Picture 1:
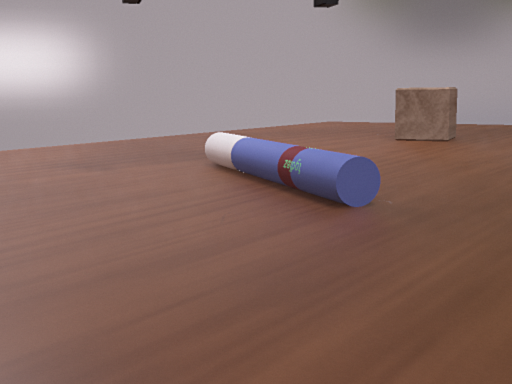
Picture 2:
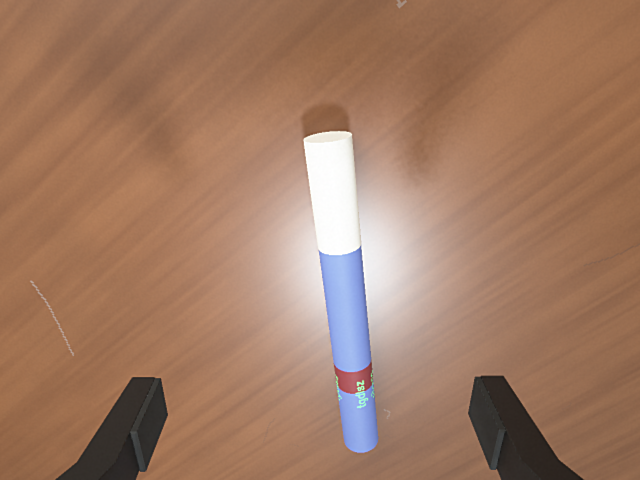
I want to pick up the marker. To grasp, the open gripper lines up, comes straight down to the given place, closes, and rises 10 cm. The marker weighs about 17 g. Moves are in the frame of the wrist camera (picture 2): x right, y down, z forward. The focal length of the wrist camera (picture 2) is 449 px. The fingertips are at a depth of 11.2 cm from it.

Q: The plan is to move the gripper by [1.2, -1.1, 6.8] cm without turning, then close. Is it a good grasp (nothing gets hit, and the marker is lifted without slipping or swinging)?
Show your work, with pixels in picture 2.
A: Open fingertips: [252, 308] and [442, 307]
Their height above the table: 0.7 cm
Way in: clear.
The fingers overlap it by 0.9 cm from their tips.
Width at the pads: 1.6 cm
Once gripped, the pads press on it head-on.
Weight: about 17 g
Center of mass: [346, 311], 0.1 cm horizontally from the middle of where it's gripped
The pads can hold that.
Answer: Yes

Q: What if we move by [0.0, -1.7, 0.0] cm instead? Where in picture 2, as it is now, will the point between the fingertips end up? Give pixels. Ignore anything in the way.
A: [318, 327]
